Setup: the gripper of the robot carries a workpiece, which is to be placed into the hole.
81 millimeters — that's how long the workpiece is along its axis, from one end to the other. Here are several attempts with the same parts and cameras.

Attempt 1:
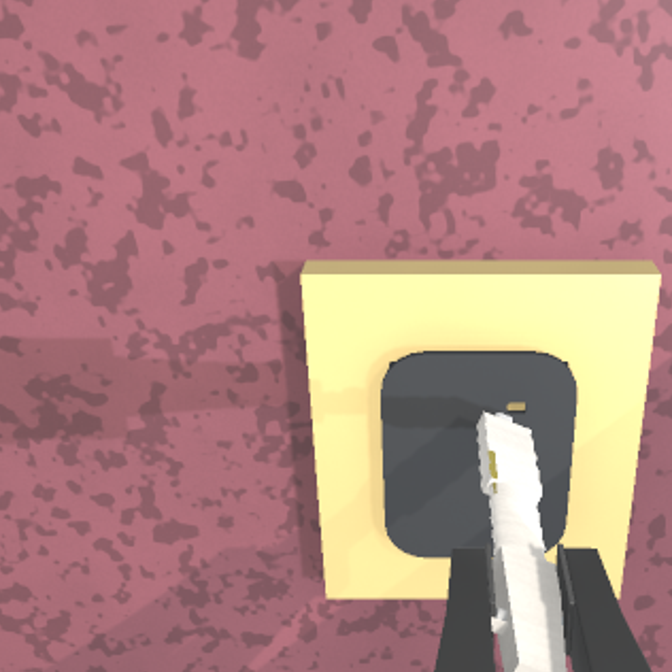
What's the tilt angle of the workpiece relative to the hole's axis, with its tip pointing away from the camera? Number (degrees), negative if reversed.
1
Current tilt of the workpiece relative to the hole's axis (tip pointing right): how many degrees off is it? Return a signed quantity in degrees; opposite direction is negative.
0
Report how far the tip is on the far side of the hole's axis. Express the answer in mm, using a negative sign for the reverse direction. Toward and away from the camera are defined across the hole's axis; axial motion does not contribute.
0.4
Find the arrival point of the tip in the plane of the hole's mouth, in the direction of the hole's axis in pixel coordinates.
[501, 412]

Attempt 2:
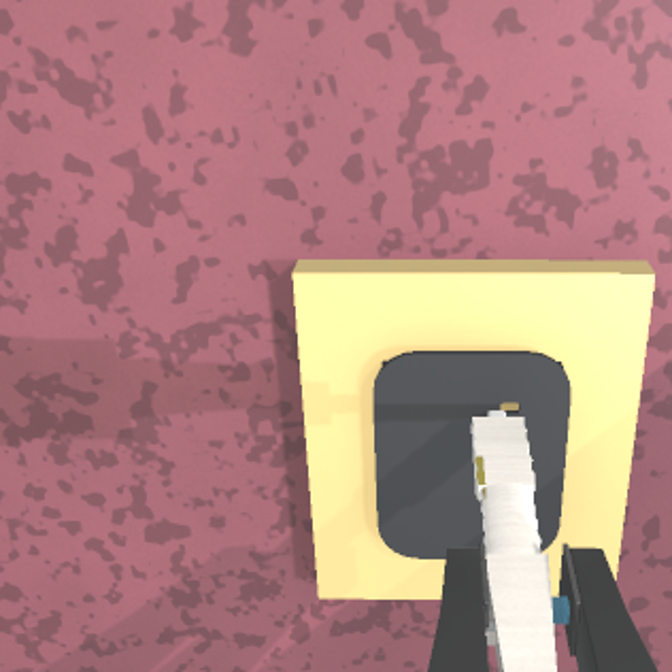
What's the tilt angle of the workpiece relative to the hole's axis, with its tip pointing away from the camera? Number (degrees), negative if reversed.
0
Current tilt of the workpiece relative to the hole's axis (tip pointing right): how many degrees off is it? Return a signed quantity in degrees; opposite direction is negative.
0
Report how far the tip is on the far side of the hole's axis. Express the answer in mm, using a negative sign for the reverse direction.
0.2
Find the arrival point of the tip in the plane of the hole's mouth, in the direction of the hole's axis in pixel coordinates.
[496, 411]

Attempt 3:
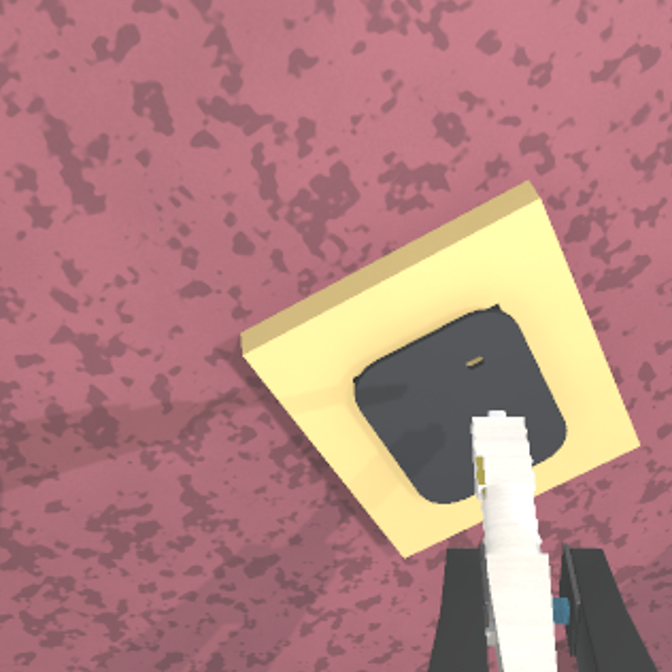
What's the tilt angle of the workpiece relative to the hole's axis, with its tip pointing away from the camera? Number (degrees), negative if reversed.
16
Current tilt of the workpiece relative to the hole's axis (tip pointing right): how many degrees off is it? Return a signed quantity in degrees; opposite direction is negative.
7
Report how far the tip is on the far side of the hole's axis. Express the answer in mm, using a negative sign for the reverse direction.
-3.5
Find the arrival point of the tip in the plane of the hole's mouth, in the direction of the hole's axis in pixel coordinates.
[470, 352]

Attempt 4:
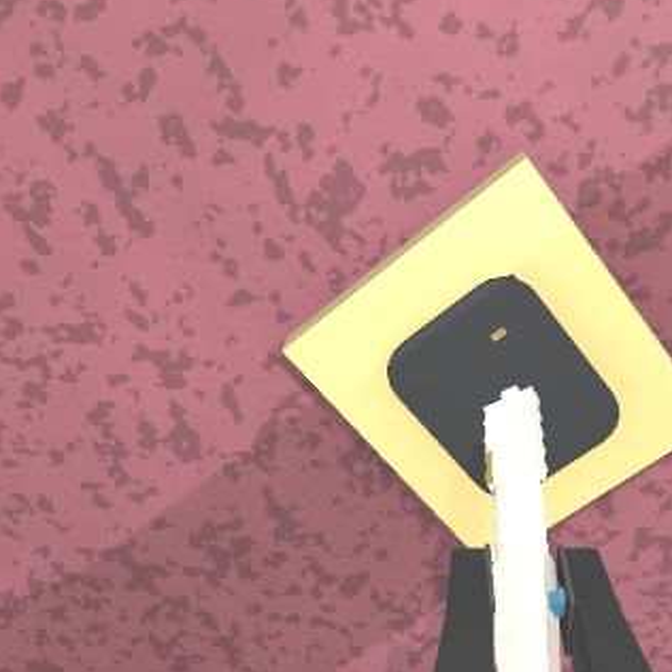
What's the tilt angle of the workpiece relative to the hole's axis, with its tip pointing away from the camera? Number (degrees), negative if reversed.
-5
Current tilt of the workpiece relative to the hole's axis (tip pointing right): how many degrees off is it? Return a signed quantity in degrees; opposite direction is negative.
3
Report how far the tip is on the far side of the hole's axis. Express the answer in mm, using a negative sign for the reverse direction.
0.8
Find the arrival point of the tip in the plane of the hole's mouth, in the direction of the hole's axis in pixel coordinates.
[502, 338]

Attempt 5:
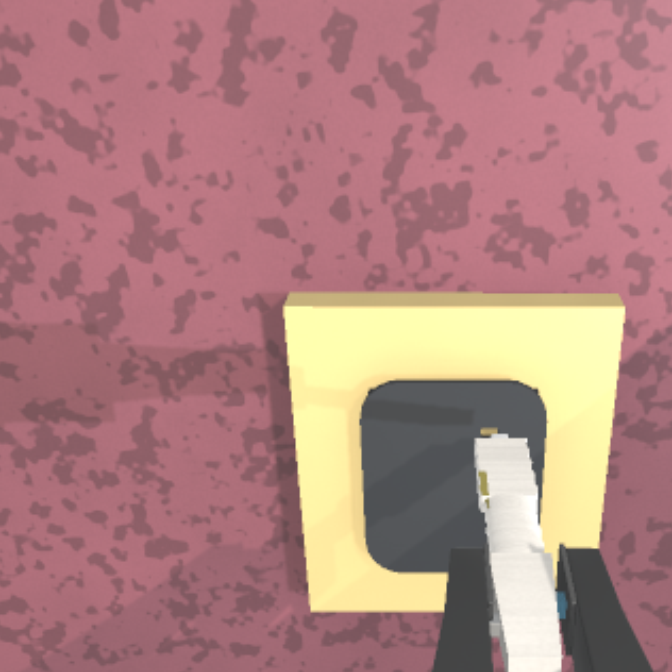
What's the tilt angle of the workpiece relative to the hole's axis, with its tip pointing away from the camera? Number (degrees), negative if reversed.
6
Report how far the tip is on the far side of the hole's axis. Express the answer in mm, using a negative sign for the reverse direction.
-3.5
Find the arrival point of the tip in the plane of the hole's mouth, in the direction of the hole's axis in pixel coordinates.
[496, 418]

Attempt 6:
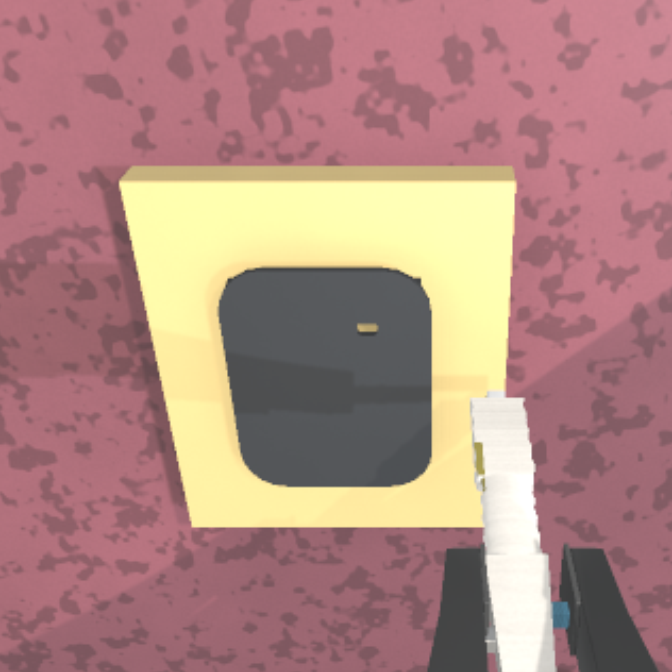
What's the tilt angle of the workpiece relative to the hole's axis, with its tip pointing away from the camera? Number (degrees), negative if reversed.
1
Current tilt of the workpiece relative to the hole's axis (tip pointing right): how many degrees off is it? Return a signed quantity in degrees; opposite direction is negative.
0
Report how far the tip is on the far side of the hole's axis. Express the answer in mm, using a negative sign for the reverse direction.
14.9
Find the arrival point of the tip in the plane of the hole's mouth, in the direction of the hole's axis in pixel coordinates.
[495, 394]
